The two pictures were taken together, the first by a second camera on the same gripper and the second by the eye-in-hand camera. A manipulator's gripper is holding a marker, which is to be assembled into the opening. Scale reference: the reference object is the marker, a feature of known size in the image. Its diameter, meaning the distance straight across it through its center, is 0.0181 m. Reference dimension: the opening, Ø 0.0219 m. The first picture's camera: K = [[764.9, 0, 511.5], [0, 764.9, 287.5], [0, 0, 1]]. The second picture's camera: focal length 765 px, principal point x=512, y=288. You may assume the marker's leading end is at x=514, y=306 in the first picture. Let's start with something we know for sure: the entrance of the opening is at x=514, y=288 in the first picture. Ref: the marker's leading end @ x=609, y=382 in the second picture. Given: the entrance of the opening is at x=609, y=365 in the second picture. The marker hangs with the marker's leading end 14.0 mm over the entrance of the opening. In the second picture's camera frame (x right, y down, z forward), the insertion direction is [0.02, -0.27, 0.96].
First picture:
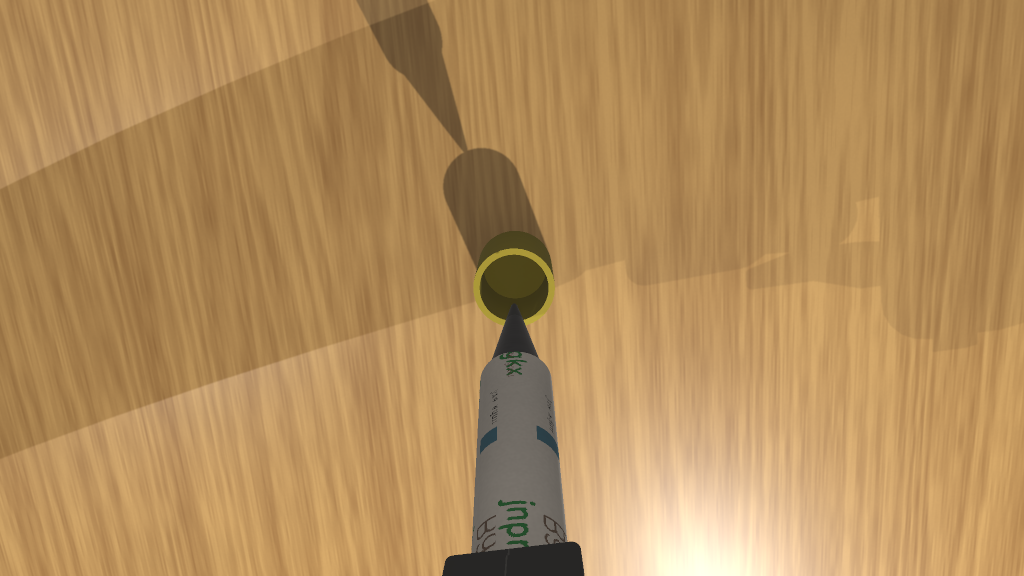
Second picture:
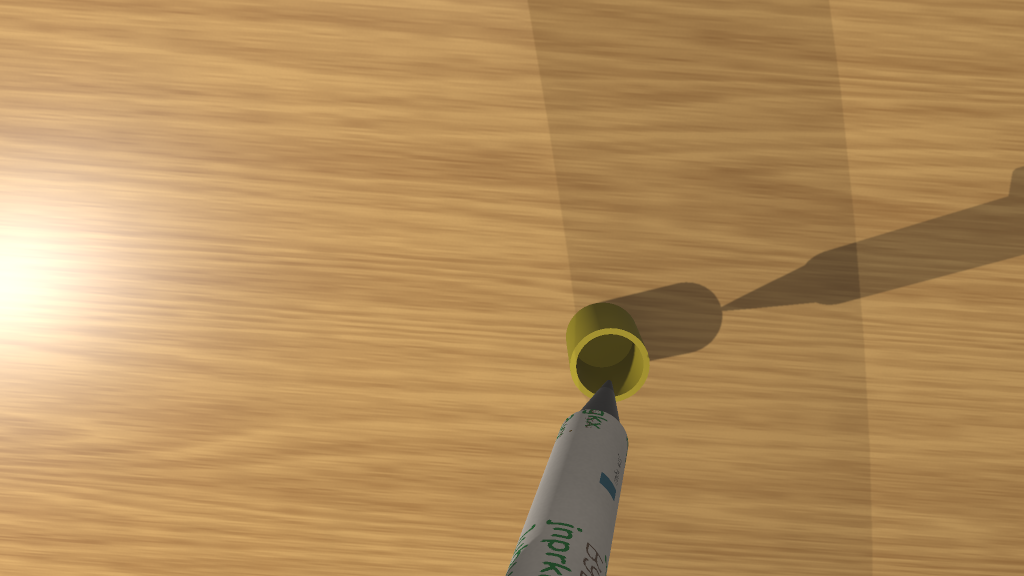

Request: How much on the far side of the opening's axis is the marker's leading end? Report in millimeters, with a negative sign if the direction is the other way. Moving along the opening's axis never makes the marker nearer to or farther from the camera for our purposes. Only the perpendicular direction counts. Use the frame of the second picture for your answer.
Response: -0.5
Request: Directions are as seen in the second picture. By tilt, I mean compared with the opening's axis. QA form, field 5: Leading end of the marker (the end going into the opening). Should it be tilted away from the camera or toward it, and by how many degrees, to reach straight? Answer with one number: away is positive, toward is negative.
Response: -3.6°
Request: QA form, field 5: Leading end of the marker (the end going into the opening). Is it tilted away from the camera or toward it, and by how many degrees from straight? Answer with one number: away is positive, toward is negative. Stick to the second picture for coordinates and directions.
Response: 3.6°
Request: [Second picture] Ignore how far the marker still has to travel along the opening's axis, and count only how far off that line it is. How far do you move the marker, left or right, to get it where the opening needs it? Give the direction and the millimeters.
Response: 1.6 mm right
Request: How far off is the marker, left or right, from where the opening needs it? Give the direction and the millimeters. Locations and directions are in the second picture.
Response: 1.6 mm left
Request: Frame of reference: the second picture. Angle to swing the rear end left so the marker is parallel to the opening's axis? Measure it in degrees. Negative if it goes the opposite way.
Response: -11.0
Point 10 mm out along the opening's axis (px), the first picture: x=513, y=297
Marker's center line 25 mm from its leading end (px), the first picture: x=515, y=350
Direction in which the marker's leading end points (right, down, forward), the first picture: [-0.01, -0.45, 0.89]
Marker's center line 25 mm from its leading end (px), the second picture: x=599, y=416
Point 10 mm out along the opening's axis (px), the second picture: x=613, y=377
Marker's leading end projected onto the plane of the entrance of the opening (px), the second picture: x=604, y=365
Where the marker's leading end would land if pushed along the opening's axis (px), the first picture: x=514, y=293
